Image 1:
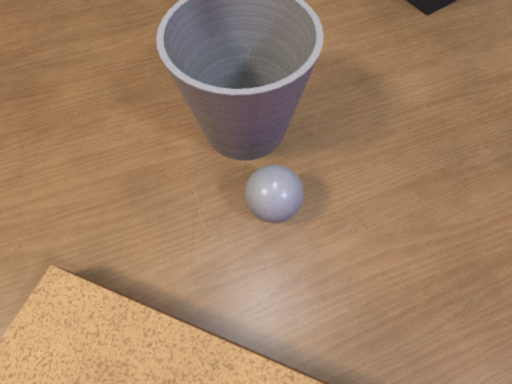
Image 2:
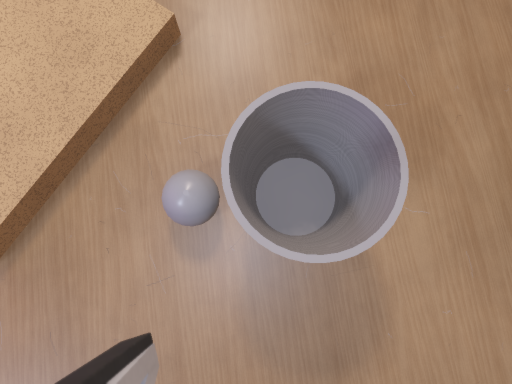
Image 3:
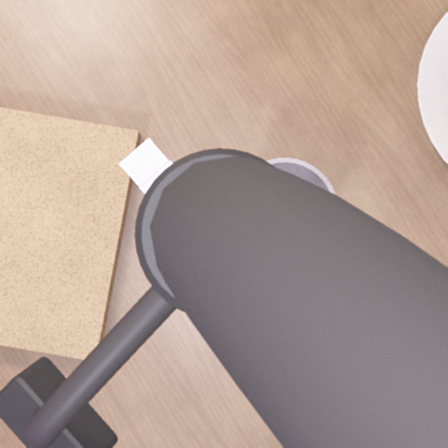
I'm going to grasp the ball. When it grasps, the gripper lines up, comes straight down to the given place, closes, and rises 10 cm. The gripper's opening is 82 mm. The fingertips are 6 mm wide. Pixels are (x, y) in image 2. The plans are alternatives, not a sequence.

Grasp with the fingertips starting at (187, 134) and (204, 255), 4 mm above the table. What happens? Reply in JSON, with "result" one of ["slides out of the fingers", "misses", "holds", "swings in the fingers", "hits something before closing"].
{"result": "holds"}

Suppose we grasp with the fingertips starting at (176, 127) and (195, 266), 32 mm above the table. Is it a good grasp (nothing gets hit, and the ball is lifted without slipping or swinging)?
No.

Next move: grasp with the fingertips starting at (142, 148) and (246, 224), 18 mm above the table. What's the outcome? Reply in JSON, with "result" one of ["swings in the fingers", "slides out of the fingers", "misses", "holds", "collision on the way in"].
{"result": "collision on the way in"}

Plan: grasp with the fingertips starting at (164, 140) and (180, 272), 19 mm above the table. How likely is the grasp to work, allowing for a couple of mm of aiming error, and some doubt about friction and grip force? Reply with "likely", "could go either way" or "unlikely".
could go either way
